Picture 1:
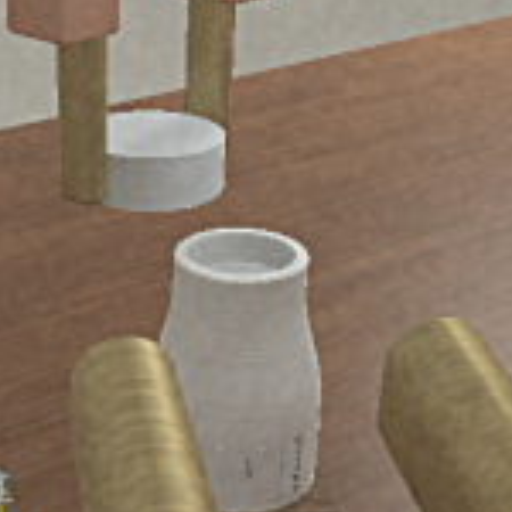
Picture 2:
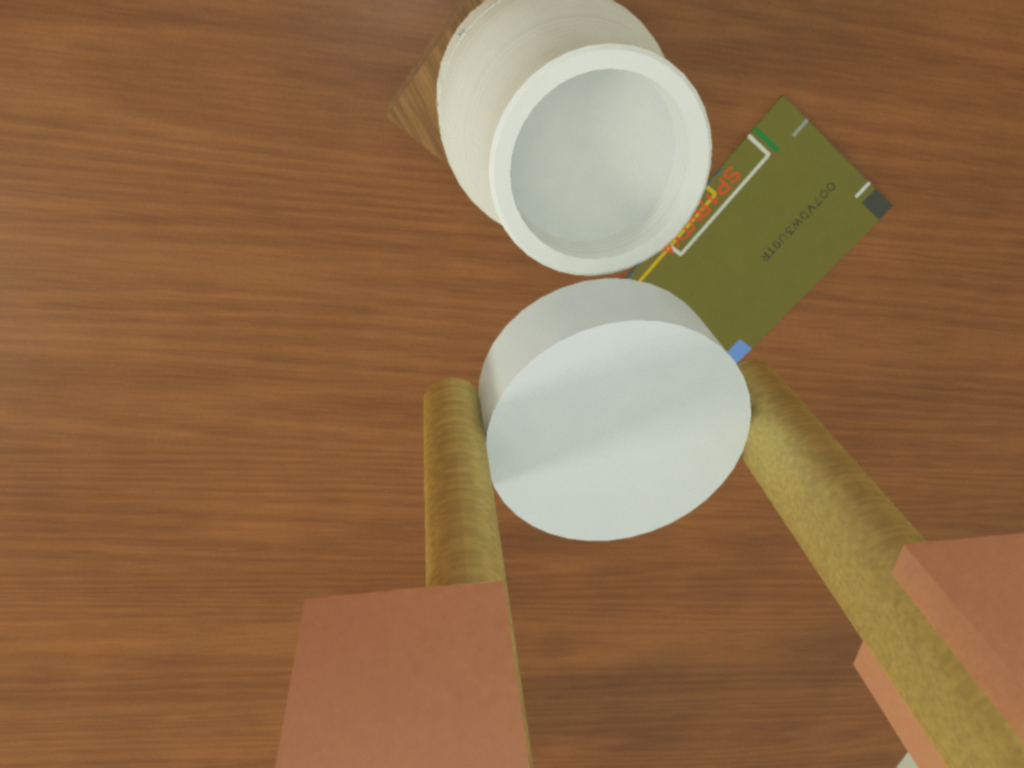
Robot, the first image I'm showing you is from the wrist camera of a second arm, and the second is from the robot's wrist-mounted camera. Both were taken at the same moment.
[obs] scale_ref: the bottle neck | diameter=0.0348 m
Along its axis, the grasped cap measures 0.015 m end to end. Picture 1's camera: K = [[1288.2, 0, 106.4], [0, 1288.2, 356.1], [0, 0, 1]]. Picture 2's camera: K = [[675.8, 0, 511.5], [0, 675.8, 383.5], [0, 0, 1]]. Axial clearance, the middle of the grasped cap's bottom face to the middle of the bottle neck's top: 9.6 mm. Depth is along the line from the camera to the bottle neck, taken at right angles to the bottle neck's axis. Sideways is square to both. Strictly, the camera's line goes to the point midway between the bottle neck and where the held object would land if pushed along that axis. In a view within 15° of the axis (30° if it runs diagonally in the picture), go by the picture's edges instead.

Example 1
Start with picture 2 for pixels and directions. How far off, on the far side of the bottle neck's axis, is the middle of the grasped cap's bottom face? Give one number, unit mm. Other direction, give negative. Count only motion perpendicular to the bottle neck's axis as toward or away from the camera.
28
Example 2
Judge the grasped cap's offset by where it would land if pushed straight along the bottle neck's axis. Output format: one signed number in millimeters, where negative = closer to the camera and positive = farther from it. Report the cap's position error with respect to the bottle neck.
28
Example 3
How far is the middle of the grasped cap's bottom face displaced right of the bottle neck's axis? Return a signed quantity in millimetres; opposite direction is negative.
-18
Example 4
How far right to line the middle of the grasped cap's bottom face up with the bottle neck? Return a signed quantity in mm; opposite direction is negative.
18
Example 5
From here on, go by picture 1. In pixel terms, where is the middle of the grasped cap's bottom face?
[149, 185]
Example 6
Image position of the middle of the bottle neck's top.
[241, 252]
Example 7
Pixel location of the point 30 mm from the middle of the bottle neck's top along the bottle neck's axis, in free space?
[246, 140]
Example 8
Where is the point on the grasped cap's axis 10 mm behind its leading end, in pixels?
[150, 150]
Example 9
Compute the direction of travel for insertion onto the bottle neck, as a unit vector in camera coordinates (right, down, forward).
[0.00, 0.89, 0.46]
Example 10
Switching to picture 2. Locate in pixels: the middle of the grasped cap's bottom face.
[597, 389]
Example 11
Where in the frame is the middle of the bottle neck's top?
[602, 170]
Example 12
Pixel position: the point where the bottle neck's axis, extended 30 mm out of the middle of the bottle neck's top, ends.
[663, 237]
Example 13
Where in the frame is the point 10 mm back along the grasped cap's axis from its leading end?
[612, 423]
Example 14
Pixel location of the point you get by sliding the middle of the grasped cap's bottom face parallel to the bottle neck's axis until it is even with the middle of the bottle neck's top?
[585, 361]
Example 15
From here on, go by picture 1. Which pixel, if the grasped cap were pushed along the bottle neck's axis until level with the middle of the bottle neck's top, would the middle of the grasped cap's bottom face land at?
[148, 218]
